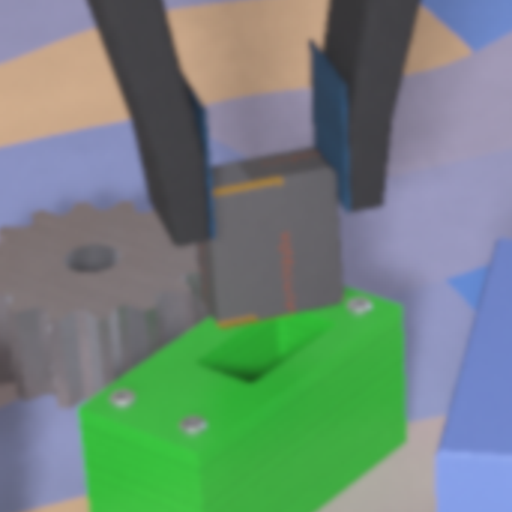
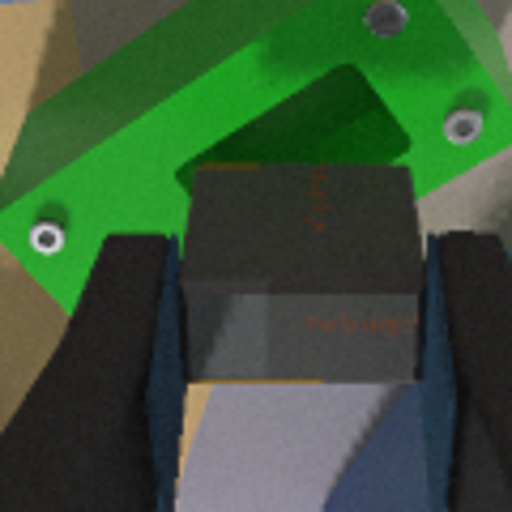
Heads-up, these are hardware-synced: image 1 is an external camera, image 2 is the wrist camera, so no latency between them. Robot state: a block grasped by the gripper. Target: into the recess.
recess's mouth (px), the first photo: [266, 343]
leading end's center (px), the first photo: [273, 305]
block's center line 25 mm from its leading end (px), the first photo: [262, 173]
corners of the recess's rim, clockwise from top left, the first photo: [192, 363], [279, 303], [338, 323], [252, 384]
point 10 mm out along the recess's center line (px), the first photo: [262, 293]
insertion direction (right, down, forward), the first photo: [0.05, 0.82, 0.57]
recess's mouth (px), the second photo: [292, 159]
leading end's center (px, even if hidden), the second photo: [303, 208]
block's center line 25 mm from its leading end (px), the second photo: [302, 332]
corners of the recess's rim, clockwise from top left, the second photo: [169, 172], [350, 57], [417, 146], [238, 253]
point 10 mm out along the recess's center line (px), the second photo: [291, 203]
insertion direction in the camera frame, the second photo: [0.00, -0.60, 0.80]
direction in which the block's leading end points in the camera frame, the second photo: [0.01, -0.56, 0.83]
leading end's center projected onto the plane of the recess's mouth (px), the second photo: [303, 172]
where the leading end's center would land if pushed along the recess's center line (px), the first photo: [275, 346]
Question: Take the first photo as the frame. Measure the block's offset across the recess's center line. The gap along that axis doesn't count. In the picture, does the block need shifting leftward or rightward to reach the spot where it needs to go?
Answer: It needs shifting leftward.
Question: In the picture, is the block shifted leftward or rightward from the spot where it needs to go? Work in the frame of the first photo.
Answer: It's shifted rightward.
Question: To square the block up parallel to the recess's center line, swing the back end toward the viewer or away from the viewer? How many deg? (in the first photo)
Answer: toward, 3°
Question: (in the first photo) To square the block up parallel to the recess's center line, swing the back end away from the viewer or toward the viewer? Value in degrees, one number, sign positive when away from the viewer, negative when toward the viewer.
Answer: -3
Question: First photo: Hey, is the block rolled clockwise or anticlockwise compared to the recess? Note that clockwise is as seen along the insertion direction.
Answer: clockwise
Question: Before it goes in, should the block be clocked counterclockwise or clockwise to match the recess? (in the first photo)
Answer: counterclockwise
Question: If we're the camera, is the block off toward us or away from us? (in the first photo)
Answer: toward us
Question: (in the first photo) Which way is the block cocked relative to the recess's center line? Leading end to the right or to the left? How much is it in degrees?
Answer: right, 1°
